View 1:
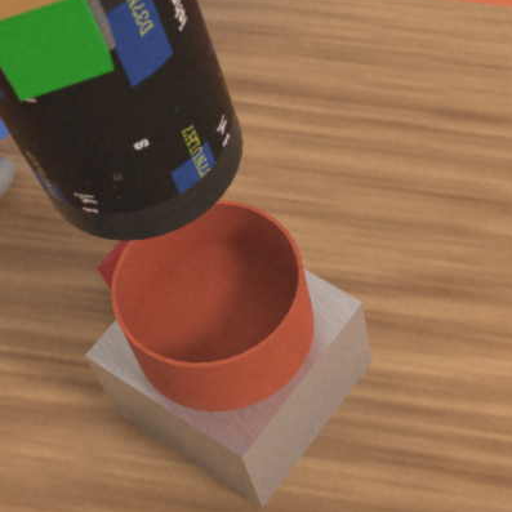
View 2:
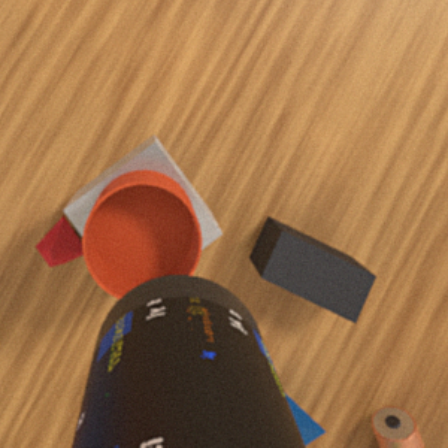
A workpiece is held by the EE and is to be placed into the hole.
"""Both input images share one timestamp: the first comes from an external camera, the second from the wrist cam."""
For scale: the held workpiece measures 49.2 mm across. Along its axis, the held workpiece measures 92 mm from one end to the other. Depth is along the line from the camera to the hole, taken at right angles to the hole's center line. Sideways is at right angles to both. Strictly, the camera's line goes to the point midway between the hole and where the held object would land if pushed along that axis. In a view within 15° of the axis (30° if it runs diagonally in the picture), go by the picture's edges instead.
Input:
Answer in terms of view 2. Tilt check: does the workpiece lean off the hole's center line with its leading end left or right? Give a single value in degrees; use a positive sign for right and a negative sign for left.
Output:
1
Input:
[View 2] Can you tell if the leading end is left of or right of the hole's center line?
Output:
right
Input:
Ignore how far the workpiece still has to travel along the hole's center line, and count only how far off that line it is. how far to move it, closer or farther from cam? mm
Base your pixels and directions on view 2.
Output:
closer, 4.5 mm
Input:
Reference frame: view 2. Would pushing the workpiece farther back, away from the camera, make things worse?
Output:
Yes
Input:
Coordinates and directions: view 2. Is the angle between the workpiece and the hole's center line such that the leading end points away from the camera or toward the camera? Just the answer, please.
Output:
toward
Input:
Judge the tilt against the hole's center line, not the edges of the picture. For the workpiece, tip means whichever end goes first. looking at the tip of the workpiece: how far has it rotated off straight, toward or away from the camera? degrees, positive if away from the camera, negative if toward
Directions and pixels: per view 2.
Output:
-3°
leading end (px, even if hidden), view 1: [145, 159]
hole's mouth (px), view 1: [207, 280]
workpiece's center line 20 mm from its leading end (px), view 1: [122, 109]
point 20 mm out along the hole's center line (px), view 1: [195, 246]
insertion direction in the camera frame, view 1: [0.04, 0.52, 0.85]
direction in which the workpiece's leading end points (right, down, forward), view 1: [0.10, 0.52, 0.85]
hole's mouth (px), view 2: [142, 242]
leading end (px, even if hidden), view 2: [179, 355]
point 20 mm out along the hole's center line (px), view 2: [141, 258]
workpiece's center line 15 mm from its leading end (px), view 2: [182, 395]
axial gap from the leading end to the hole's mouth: 81.2 mm
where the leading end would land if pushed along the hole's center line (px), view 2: [166, 250]
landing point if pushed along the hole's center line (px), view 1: [204, 316]
